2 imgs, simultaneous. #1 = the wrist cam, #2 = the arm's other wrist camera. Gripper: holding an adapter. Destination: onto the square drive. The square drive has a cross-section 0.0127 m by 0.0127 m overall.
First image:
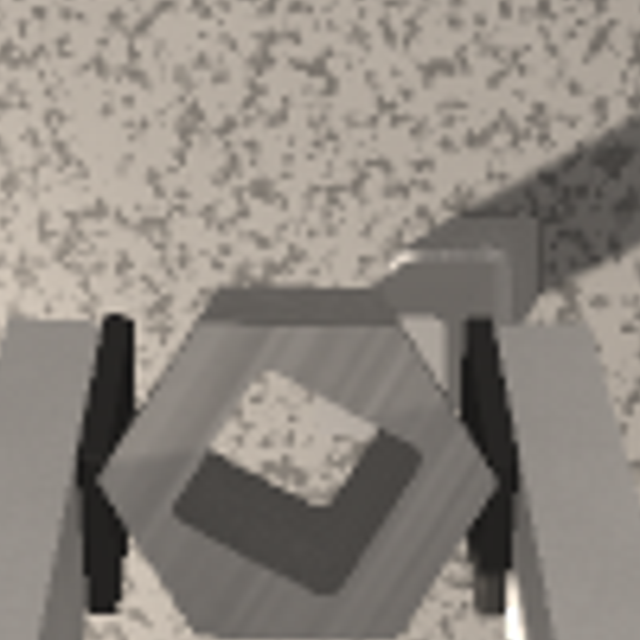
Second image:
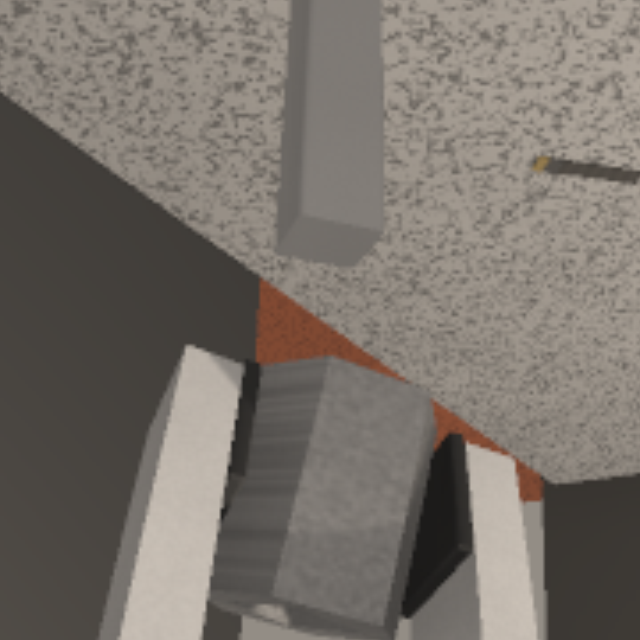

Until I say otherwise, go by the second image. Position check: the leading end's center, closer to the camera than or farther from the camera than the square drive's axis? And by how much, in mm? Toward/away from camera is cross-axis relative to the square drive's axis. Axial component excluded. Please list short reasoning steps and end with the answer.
The second image: leading end at x=347, y=399, square drive at x=327, y=243
The first image: leading end at x=297, y=415, square drive at x=380, y=377
Let g be the gap along the axis, d the offset away from the second image's camera, and s the offset to the right in the second image
s ≈ 3.3 mm
In the second image it looks 20.9 mm out along the axis: 0.88 g + 0.47 d - 0.01 s = 20.9
In the first image it looks -2.8 mm across the axis (right is positive): -0.88 d - 0.47 s = -2.8
Solving: g = 23.0 mm, d = 1.4 mm
Final answer: Farther, 1.4 mm

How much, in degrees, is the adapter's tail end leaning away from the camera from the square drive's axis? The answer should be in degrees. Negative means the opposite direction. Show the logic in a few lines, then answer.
If it were straight, the adapter would be seen about 71° from end-on
It's seen about 68° from end-on
Its tail end leans 71 - 68 = 3° closer to the camera, so its leading end points farther from the camera
Final answer: -3

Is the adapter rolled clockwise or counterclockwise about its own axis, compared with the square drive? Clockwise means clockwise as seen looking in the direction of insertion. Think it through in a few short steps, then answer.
Across its leading end, its midline runs from x=278, y=406 to x=425, y=390
Matched to the square drive, that would run from x=315, y=423 to x=385, y=369
So it's rolled about 30° clockwise
Final answer: Clockwise

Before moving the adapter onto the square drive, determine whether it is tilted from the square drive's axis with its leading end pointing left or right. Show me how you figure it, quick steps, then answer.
Leading end at x=347, y=399
30 mm back along its center line: x=296, y=614
If it were straight, that would be at x=342, y=622
The difference has a component of 45.9 px left
At about 7.98 px/mm, that's 45.9 / 7.98 = 5.8 mm
Its tail end leans asin(5.8 / 30) = 11° that way, so its leading end points right
Final answer: Right

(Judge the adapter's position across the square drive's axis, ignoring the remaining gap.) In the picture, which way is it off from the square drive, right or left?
right

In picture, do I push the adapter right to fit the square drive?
No
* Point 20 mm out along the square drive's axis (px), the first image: x=344, y=413
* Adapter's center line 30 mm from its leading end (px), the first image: x=297, y=484
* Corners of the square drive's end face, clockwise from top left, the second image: x=300, y=214, x=386, y=231, x=352, y=269, x=272, y=254
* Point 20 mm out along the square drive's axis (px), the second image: x=323, y=374
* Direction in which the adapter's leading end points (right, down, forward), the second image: [0.22, -0.87, 0.45]
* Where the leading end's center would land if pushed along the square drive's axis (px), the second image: x=350, y=248
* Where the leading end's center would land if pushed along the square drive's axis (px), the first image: x=344, y=375

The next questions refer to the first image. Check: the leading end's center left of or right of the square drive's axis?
Left

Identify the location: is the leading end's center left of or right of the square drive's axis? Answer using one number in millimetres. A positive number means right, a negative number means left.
-3.6
